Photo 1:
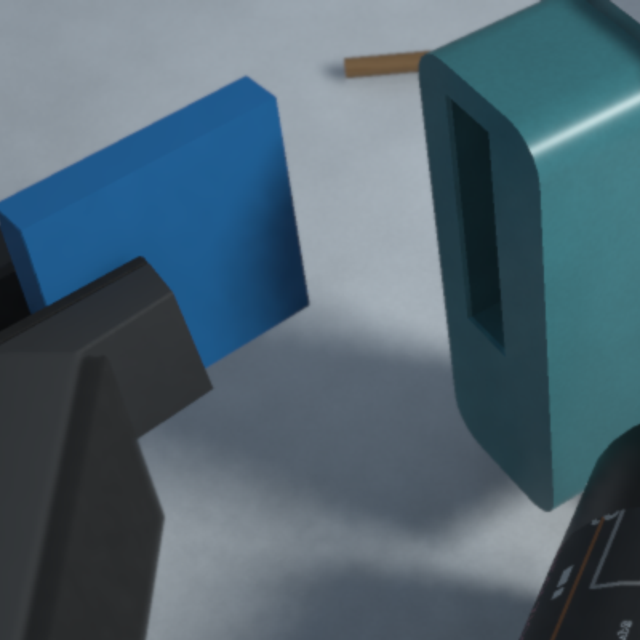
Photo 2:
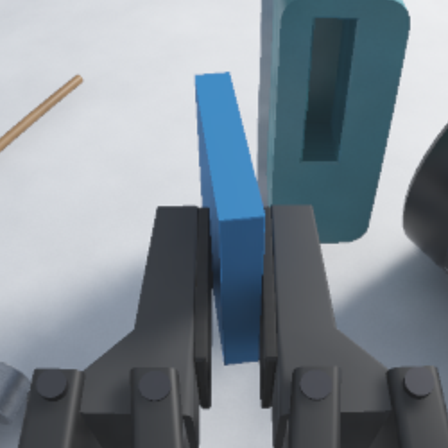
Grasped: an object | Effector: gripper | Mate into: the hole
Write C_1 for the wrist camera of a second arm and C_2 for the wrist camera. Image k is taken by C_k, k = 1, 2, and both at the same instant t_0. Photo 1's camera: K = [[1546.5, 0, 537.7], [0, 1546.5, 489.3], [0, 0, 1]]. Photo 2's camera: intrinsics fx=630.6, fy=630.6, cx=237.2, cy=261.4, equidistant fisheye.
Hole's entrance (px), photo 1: [477, 233]
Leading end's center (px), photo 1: [280, 196]
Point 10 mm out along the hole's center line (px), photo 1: [418, 263]
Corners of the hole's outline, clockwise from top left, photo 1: [447, 98], [486, 133], [503, 352], [469, 318]
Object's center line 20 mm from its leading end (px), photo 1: [167, 259]
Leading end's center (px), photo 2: [214, 151]
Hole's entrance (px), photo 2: [327, 97]
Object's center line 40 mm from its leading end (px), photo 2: [241, 301]
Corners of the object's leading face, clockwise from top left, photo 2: [194, 74], [229, 71], [231, 215], [202, 218]
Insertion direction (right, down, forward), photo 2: [-0.01, -0.78, 0.63]
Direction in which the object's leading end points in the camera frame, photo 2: [-0.14, -0.75, 0.65]
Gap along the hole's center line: 17.6 mm
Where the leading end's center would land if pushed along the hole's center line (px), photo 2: [215, 102]
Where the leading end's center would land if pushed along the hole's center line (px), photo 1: [381, 148]

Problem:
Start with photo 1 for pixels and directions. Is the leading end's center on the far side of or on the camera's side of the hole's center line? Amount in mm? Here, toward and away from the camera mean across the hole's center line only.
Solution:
Far side, 19.6 mm

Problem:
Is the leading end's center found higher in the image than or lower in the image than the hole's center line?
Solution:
Higher

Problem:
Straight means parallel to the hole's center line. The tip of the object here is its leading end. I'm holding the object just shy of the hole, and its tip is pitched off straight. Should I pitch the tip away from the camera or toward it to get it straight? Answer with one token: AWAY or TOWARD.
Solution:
TOWARD

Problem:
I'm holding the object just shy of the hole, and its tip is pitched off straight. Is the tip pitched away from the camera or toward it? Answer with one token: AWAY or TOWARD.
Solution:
AWAY

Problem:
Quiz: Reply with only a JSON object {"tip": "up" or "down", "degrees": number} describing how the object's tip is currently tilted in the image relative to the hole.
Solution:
{"tip": "up", "degrees": 4}

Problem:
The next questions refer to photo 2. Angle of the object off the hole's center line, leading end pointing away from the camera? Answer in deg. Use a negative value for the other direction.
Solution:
+1

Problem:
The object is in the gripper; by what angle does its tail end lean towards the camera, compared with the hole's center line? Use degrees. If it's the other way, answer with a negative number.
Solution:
+1
